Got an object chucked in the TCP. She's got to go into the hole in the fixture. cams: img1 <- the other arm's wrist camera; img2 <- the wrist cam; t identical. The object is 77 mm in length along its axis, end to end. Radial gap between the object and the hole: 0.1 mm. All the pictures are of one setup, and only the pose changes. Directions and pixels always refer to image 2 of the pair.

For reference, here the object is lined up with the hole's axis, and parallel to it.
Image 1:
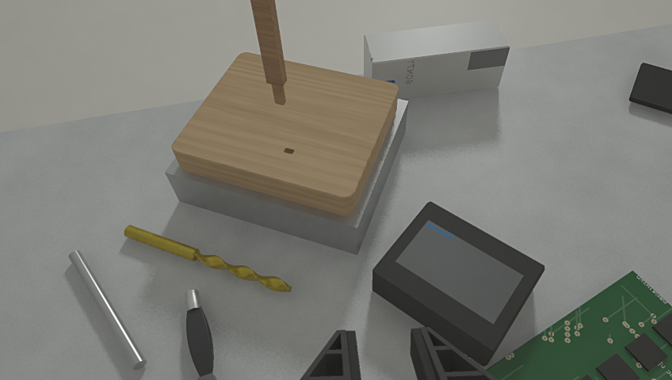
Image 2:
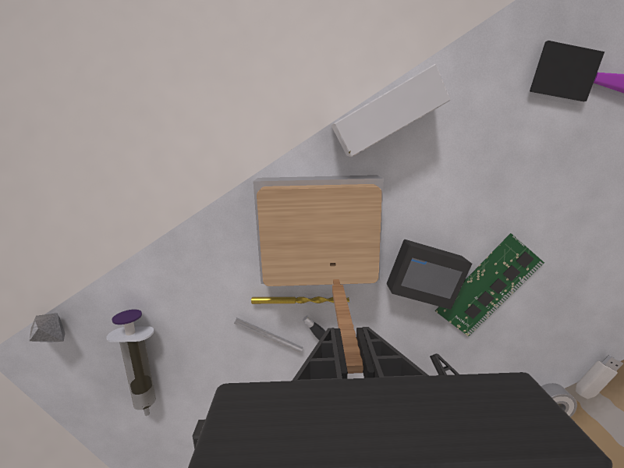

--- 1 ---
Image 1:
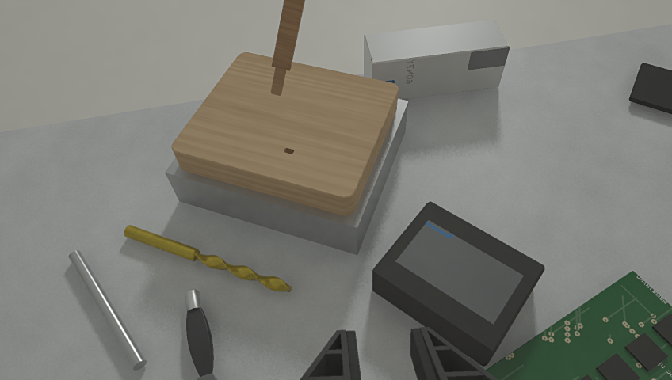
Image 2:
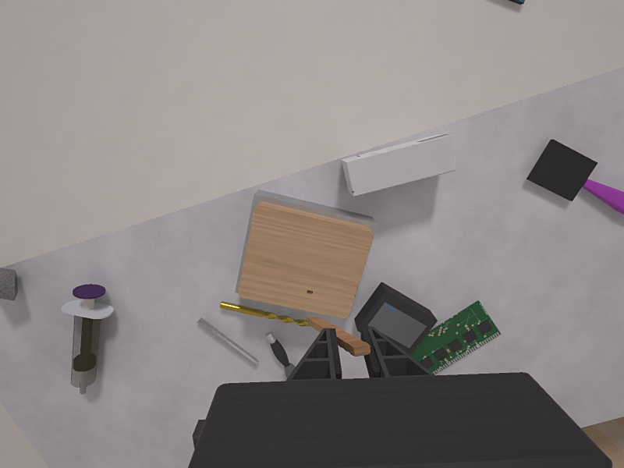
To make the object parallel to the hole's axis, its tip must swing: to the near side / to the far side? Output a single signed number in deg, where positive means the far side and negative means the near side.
-21
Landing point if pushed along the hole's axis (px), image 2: [308, 293]
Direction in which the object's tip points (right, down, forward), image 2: [-0.27, 0.09, 0.96]
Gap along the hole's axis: 3.10 cm

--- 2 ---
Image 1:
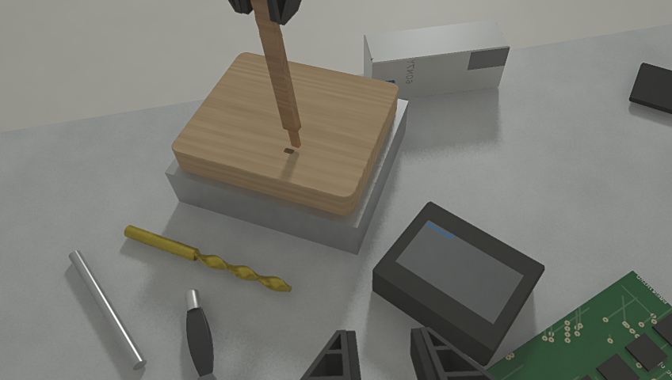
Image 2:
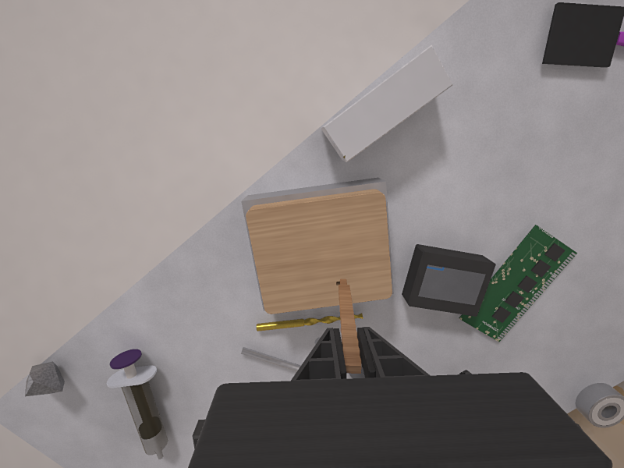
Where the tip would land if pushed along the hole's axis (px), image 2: [342, 279]
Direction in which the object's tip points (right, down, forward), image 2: [0.03, -0.29, 0.96]
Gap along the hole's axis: 0.16 cm

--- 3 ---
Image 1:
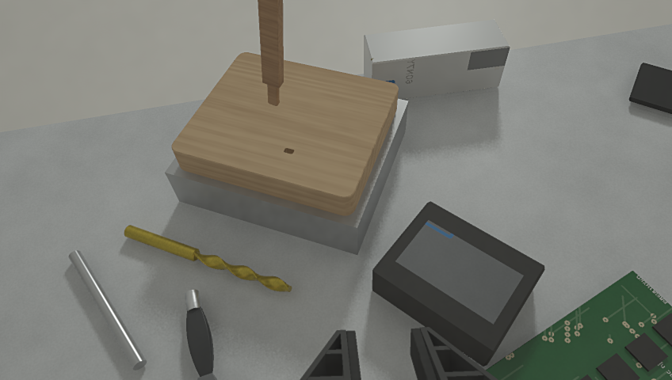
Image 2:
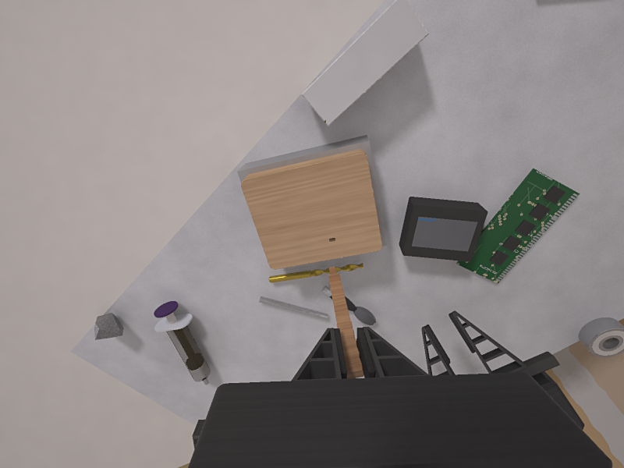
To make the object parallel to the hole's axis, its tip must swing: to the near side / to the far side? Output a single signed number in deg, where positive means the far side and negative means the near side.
-2
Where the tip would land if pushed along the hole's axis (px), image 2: [332, 244]
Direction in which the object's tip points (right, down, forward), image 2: [-0.07, -0.42, 0.91]
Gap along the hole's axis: 2.87 cm

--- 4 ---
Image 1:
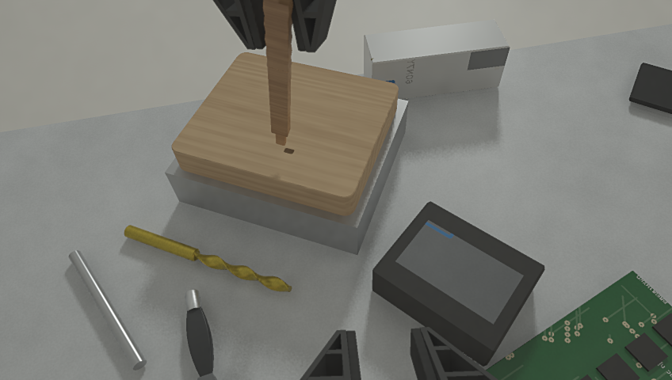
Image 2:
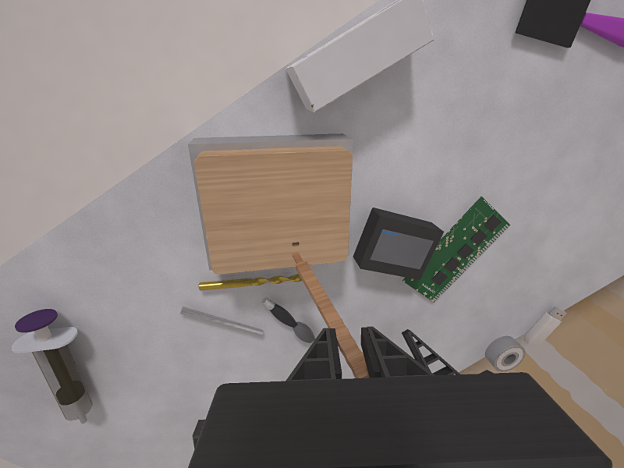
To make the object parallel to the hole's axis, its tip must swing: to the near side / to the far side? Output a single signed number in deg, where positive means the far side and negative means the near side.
14
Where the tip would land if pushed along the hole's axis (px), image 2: [293, 248]
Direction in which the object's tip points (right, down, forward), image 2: [-0.40, -0.57, 0.72]
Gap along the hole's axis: 0.68 cm
